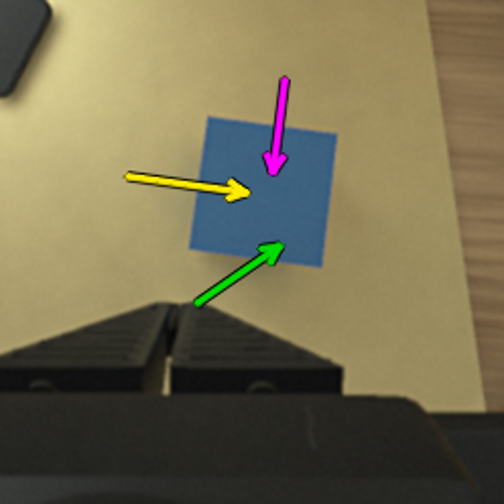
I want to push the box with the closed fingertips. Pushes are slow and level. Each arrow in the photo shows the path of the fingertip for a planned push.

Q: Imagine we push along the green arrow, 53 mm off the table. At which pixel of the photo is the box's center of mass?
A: (257, 196)

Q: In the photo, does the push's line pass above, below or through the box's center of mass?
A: Below it

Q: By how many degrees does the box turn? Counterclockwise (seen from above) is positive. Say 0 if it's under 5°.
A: 16
